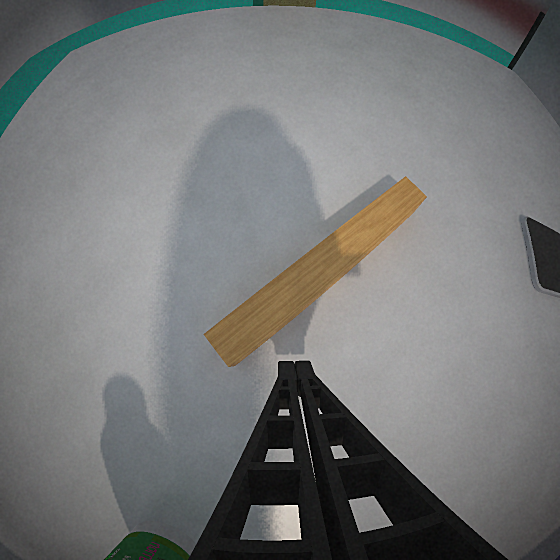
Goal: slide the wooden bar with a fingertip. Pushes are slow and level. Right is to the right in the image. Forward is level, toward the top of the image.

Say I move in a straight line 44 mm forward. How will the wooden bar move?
It slides, and turns clockwise by about 15° (seen from above).

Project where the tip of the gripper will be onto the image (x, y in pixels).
(292, 285)

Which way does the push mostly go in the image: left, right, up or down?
up

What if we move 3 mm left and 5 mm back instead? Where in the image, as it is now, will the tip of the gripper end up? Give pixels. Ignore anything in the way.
(288, 379)

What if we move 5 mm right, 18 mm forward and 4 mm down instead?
(303, 333)

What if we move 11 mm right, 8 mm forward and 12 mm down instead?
(312, 353)

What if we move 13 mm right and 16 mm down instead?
(314, 367)

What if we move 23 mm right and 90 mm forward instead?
(329, 210)

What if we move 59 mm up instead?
(309, 377)
